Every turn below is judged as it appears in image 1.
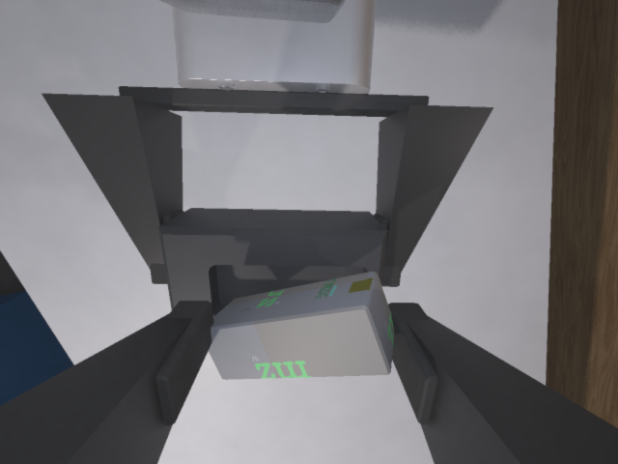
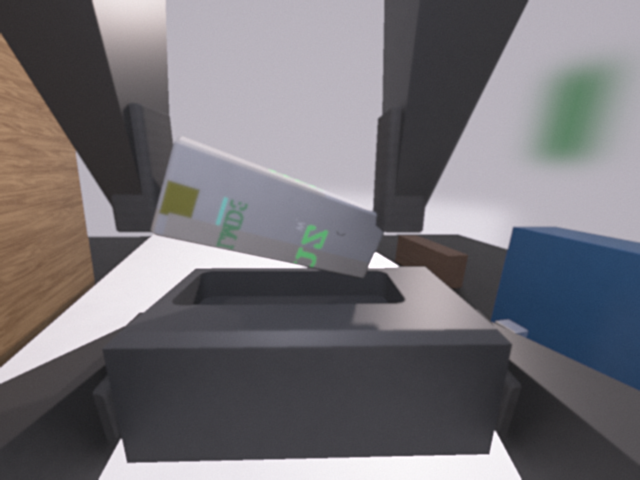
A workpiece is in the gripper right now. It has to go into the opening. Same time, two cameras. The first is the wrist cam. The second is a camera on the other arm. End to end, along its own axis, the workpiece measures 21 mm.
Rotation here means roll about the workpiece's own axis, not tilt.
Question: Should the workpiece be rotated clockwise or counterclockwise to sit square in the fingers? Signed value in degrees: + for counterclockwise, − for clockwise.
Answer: -24
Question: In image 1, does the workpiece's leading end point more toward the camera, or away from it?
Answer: away
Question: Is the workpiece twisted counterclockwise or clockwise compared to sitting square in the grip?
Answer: counterclockwise
